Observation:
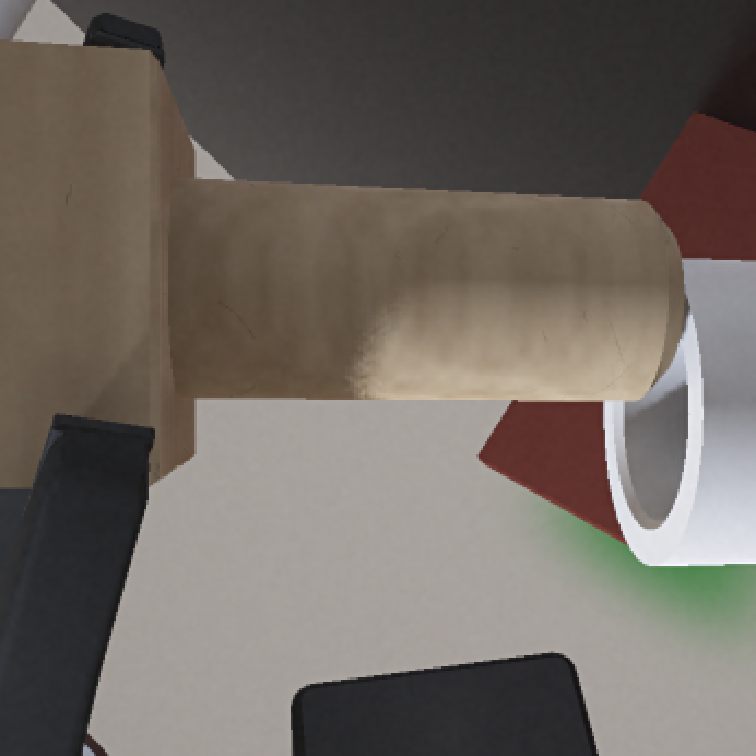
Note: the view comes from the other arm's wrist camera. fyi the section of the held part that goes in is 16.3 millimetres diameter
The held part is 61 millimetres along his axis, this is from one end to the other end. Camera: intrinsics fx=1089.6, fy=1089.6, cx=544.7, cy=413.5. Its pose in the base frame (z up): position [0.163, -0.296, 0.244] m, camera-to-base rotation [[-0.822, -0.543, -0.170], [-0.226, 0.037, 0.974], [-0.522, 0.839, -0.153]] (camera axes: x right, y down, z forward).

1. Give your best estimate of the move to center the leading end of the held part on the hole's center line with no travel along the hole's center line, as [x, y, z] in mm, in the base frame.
[-4.8, 3.7, 7.5]
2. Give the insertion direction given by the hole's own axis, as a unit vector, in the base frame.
[-0.84, 0.00, -0.54]
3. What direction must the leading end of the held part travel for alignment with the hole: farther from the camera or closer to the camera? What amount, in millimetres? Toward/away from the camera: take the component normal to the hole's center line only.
2.9 mm farther
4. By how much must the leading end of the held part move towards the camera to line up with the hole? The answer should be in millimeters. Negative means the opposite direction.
-2.9
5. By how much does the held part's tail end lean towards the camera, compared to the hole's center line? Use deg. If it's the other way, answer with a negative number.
0
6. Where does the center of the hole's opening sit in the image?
(647, 411)
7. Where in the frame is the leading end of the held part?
(658, 302)
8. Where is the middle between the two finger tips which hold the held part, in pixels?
(119, 205)
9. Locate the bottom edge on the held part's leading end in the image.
(657, 376)
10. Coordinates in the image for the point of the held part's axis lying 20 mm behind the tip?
(414, 295)
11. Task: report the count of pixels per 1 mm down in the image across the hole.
11.7
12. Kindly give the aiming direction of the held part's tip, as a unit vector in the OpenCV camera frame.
[0.97, 0.00, 0.23]
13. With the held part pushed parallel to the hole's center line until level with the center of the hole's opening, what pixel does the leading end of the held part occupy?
(660, 302)
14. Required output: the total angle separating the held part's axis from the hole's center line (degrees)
0
